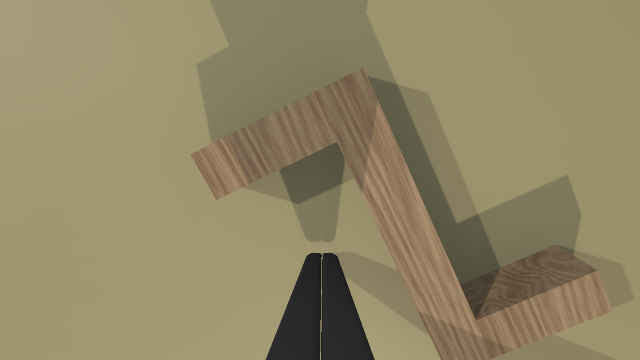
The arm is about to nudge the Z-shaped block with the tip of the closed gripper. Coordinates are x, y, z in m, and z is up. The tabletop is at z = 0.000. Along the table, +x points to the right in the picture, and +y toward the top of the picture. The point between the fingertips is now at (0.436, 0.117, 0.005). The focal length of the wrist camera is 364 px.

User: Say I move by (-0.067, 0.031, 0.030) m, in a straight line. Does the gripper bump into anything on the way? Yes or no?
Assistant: No

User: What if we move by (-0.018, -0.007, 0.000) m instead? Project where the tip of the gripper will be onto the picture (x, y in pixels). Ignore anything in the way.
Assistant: (272, 274)
